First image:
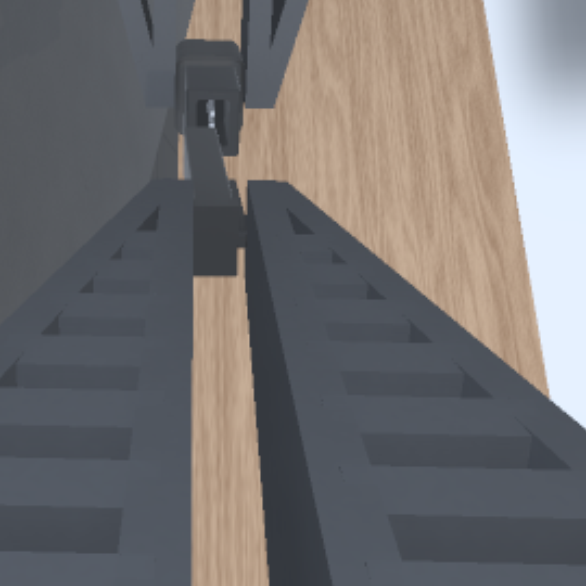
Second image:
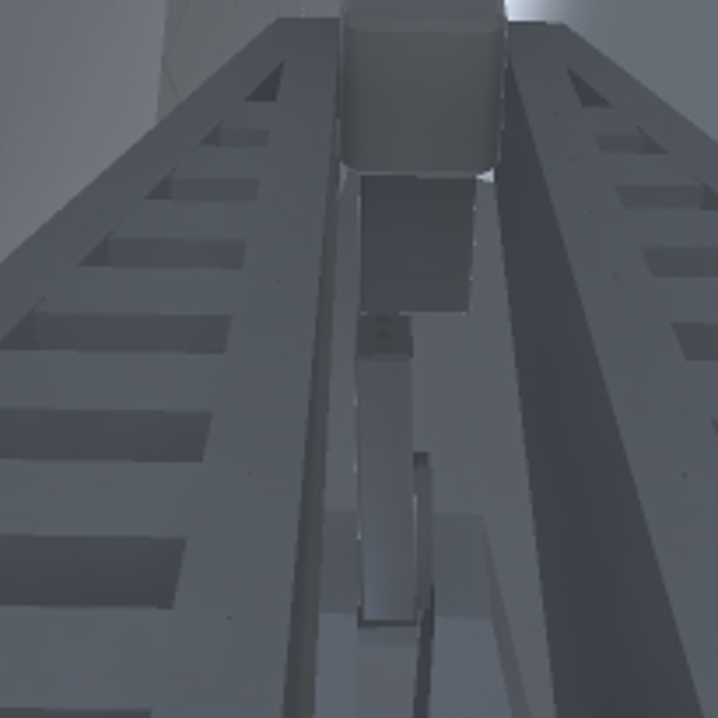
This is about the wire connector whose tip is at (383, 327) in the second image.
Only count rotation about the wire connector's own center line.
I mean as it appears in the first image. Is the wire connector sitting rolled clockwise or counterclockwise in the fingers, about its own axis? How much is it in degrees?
0 deg
